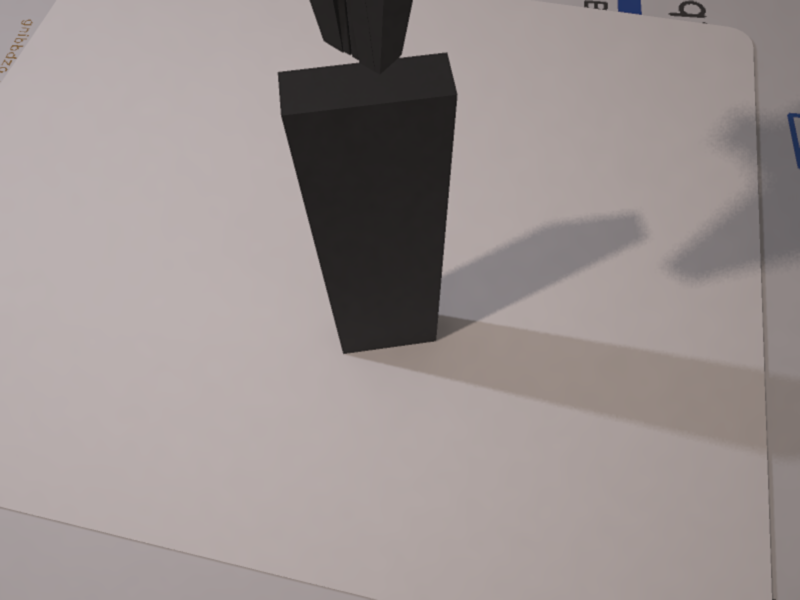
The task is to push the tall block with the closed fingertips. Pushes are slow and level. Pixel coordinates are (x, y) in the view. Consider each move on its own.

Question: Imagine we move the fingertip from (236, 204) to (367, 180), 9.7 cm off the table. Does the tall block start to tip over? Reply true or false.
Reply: true

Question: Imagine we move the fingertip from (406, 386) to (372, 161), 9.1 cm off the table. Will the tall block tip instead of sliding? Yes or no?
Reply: Yes
